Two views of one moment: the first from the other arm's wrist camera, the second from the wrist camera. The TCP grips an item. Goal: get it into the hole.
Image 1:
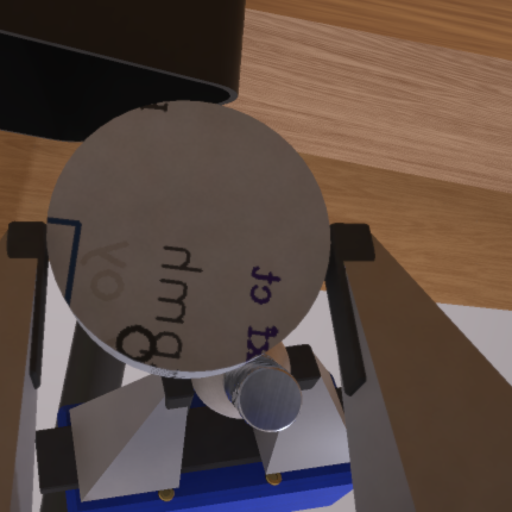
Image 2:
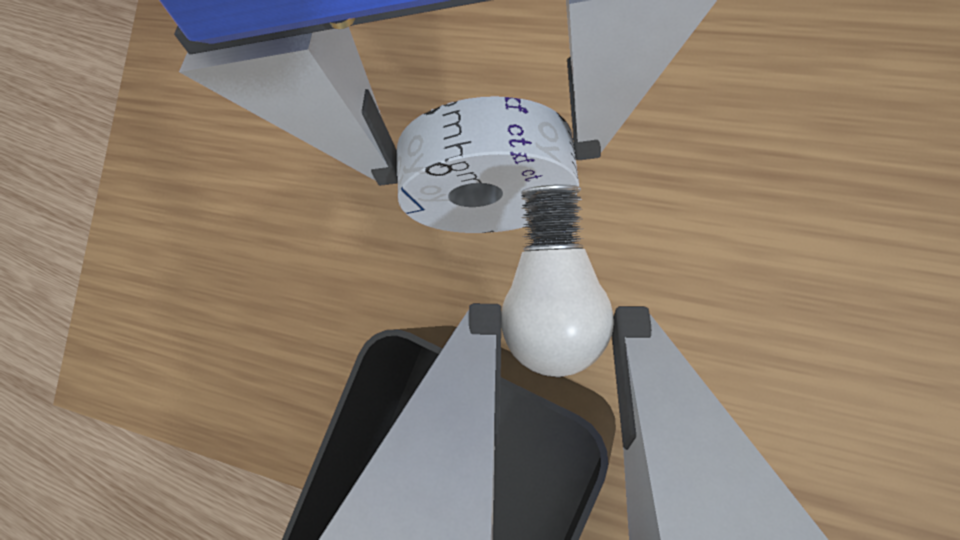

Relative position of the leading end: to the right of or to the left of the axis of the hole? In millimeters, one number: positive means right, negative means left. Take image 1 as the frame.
21
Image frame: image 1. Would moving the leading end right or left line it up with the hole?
Left
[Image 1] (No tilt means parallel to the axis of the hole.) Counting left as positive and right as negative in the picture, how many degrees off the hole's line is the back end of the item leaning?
4°
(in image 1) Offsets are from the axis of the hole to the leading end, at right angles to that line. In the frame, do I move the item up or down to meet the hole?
up
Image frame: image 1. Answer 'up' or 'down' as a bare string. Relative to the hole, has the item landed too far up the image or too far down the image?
down
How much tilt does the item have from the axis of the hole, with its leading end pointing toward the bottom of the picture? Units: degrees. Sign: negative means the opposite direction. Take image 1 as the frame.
18
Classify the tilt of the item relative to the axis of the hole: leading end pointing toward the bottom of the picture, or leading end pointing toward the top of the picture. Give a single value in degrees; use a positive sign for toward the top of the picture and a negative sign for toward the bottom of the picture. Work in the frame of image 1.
-18
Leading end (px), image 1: [270, 399]
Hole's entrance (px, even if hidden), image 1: [165, 266]
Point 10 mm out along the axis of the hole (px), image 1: [163, 277]
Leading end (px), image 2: [550, 188]
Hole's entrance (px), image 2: [475, 195]
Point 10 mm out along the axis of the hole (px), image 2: [477, 228]
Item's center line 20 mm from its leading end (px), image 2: [554, 277]
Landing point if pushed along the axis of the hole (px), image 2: [544, 137]
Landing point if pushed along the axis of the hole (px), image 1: [283, 396]
